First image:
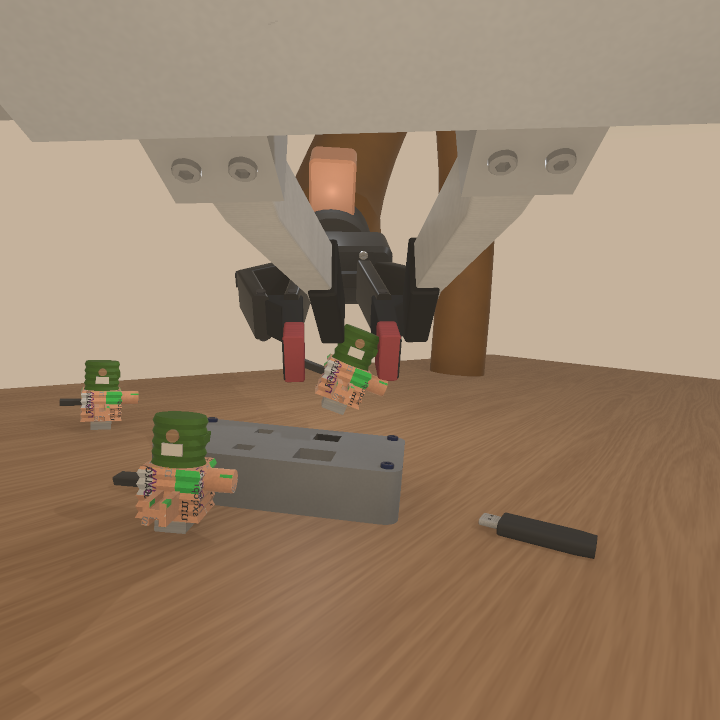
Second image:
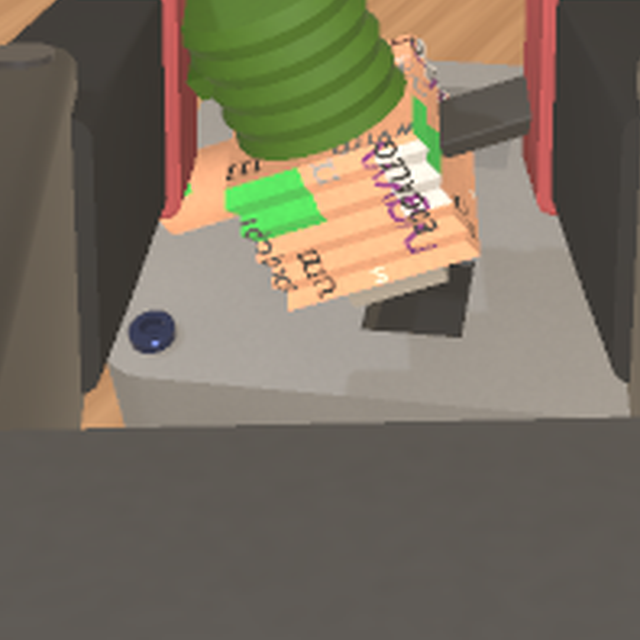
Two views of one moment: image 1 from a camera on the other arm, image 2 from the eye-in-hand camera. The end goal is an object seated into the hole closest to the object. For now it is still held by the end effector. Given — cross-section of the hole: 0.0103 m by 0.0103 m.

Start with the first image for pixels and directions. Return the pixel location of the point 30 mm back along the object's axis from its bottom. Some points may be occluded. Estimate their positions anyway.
(357, 345)
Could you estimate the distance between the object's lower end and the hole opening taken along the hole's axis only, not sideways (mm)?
11.8 mm
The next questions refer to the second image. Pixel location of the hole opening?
(419, 294)
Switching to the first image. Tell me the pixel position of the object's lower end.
(332, 408)
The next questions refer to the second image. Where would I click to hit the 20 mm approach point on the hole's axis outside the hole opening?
(408, 163)
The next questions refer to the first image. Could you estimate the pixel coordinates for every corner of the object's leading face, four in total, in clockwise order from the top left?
(321, 402), (341, 409), (342, 415), (321, 407)
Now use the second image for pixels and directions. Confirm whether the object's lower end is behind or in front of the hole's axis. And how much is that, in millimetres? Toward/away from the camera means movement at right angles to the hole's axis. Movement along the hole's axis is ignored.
In front, 5.4 mm
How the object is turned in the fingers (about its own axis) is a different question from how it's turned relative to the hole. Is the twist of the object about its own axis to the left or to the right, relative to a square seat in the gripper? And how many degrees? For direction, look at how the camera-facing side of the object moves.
Left, 1°
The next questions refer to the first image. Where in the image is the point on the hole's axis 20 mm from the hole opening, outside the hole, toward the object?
(330, 391)
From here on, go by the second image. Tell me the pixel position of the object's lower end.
(401, 259)
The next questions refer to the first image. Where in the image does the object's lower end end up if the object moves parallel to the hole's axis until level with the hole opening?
(330, 434)
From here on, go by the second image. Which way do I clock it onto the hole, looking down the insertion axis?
Clockwise
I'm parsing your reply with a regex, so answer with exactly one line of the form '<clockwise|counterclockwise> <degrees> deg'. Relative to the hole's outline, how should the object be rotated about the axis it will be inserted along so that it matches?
clockwise 11 deg
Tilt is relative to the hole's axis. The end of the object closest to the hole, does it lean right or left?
It leans right.
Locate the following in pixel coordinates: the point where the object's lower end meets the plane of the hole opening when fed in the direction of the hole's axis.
(408, 334)
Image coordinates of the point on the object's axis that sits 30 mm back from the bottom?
(285, 41)
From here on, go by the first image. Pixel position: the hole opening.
(327, 437)
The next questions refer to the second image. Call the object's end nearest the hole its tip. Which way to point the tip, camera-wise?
Away from the camera.
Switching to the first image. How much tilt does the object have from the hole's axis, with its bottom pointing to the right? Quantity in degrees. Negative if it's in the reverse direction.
-17
